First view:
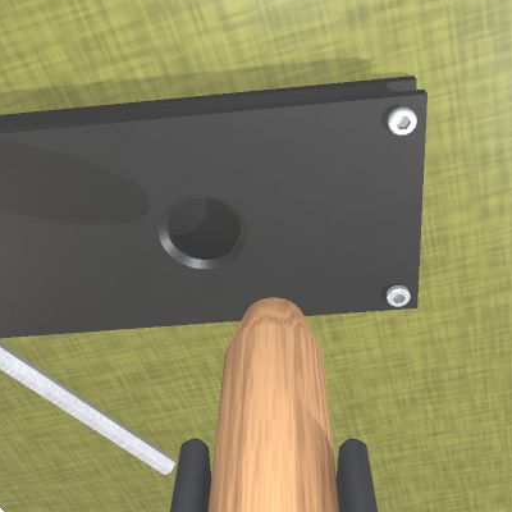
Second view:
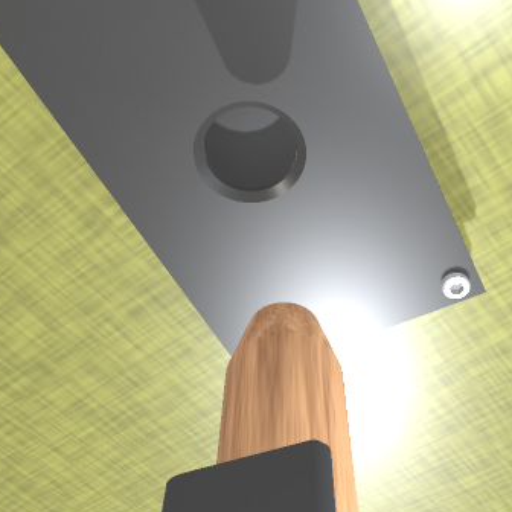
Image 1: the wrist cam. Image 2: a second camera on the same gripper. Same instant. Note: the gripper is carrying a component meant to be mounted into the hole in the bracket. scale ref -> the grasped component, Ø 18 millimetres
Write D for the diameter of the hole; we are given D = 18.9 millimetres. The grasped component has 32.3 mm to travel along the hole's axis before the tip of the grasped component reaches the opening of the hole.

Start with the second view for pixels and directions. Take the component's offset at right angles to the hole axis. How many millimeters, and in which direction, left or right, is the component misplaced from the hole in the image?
8 mm, right
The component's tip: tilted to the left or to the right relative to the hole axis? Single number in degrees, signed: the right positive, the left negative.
0
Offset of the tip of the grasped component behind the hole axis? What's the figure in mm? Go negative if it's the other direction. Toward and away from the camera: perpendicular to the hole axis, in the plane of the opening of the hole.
+16
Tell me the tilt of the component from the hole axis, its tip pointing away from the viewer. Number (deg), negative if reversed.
0
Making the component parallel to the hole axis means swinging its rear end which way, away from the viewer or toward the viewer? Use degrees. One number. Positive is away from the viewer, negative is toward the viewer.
0
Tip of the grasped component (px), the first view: (273, 320)
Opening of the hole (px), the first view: (202, 233)
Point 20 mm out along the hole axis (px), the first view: (192, 283)
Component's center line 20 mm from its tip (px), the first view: (273, 403)
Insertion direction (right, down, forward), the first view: [0.00, -0.50, 0.87]
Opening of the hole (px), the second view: (249, 154)
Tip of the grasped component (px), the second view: (284, 329)
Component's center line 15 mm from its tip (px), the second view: (284, 400)
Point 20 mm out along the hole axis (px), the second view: (244, 206)
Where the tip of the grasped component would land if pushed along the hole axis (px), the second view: (284, 224)
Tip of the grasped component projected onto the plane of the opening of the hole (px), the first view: (274, 232)
